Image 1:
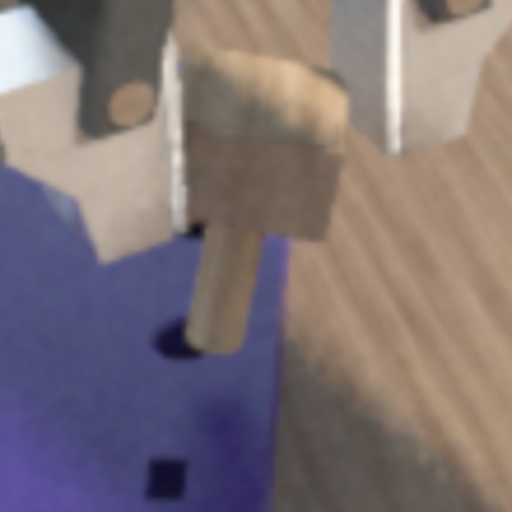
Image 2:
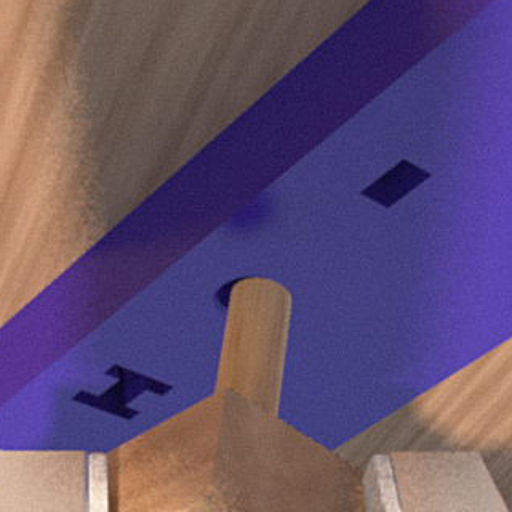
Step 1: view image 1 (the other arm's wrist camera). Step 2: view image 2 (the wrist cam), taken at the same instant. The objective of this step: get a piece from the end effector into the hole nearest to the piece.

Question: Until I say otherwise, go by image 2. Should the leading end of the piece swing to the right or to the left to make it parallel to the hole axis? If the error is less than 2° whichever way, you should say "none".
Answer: left
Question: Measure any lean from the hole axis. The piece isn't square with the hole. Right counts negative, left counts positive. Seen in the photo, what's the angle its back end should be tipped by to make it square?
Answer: -13°
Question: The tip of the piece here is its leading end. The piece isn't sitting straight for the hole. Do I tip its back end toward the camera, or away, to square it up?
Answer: Away
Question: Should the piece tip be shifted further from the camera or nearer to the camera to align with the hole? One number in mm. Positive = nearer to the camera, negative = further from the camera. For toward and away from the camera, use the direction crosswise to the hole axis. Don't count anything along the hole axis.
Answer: -7
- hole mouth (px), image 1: (183, 338)
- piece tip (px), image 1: (214, 337)
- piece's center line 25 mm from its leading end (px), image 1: (254, 132)
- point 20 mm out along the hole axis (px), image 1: (173, 192)
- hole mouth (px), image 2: (247, 297)
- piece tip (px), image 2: (261, 297)
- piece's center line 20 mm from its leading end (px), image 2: (235, 476)
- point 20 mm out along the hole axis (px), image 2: (269, 468)
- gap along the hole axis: 5 mm
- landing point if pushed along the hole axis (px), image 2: (255, 255)
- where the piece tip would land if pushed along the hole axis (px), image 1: (216, 374)
